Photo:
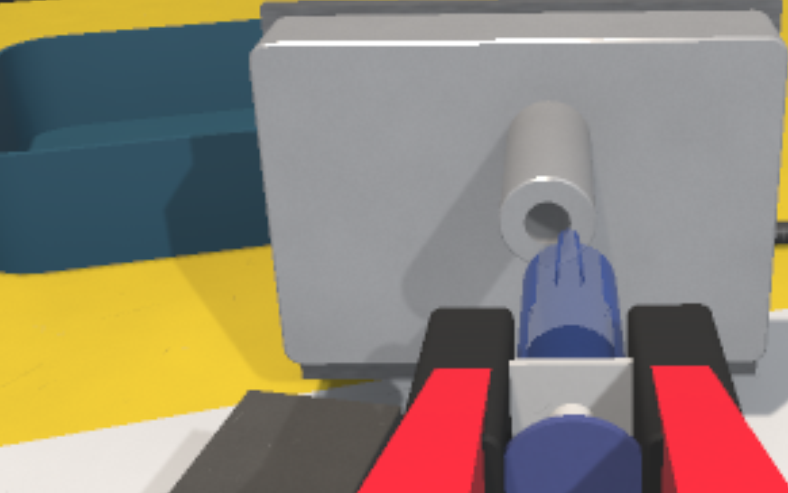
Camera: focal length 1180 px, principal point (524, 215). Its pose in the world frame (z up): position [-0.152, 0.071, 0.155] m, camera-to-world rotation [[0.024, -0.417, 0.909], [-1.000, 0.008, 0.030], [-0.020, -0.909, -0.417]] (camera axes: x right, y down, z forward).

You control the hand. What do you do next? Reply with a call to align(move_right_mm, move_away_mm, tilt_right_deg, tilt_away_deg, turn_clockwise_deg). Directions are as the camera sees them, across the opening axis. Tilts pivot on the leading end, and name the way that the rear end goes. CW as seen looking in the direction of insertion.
align(-3.6, -1.9, 0, 6, 0)
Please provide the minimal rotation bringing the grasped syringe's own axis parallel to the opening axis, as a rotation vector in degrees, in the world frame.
[0, -6, 0]
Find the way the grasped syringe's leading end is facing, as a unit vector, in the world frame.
[0.99, 0.00, -0.11]
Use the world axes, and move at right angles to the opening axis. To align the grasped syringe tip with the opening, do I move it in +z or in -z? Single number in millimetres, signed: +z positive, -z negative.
1.9
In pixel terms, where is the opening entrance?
(547, 223)
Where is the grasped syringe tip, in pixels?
(568, 239)
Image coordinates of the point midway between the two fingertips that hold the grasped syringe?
(571, 375)
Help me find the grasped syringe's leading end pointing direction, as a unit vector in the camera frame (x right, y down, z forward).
[0.03, -0.31, 0.95]
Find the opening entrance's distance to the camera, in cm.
20.2 cm
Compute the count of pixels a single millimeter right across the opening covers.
5.8
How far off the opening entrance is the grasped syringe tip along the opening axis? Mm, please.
2.6 mm
